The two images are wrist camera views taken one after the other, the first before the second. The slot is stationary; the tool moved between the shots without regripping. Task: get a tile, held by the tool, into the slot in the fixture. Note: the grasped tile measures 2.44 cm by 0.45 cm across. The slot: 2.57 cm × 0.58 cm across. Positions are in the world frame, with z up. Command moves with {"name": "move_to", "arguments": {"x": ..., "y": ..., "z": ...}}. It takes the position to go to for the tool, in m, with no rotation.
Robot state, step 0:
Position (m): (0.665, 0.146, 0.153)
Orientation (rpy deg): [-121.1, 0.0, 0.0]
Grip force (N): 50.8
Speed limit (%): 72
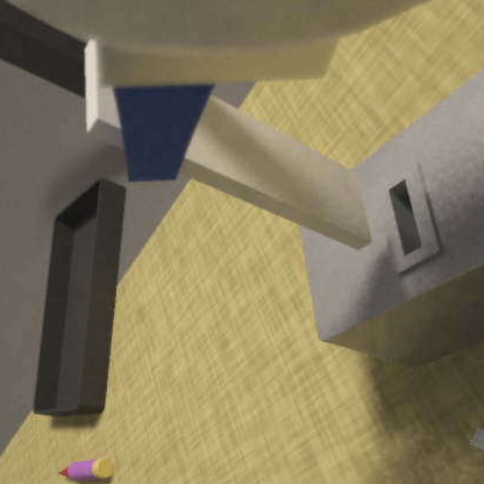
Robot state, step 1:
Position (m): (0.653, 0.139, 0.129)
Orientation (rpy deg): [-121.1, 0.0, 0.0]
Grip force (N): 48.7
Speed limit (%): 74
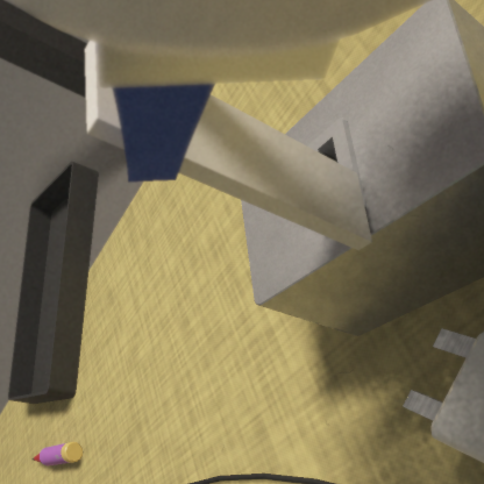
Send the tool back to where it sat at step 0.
{"name": "move_to", "arguments": {"x": 0.665, "y": 0.146, "z": 0.153}}

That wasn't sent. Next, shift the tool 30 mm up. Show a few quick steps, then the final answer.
Now at (0.653, 0.139, 0.129)
Move by (0.000, 0.000, 0.030)
x: 0.653 + 0.000 = 0.653
y: 0.139 + 0.000 = 0.139
z: 0.129 + 0.030 = 0.159
Answer: {"name": "move_to", "arguments": {"x": 0.653, "y": 0.139, "z": 0.159}}

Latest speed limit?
74%
